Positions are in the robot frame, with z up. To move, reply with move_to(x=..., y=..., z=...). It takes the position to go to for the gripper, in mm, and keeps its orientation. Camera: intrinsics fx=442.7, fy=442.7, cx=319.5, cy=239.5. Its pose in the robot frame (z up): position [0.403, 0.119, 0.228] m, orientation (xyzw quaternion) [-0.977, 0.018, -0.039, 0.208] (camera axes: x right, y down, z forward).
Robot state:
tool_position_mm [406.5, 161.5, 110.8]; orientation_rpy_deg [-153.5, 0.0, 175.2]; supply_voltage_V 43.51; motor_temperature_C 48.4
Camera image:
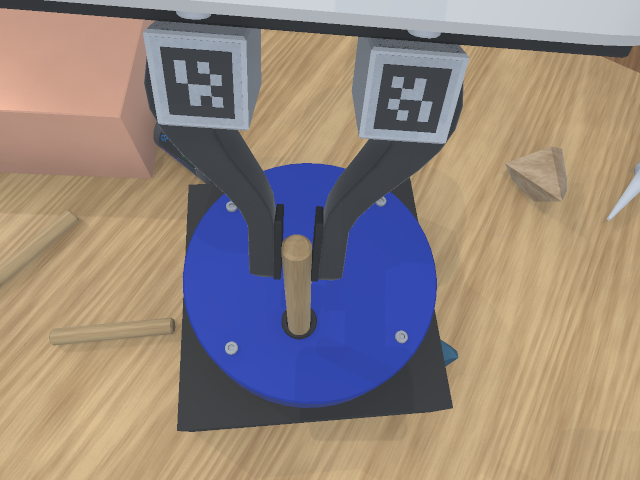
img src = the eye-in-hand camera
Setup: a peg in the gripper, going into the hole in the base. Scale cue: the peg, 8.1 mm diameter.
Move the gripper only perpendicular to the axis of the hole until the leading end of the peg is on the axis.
move_to(x=406.9, y=165.4, z=110.8)

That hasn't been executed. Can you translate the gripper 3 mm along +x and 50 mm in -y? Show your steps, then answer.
Now at [406.5, 161.5, 110.8]
Move by [3.0, -50.0, 0.0]
x: 406.5 + 3.0 = 409.5
y: 161.5 - 50.0 = 111.5
z: 110.8 + 0.0 = 110.8
Answer: move_to(x=409.5, y=111.5, z=110.8)
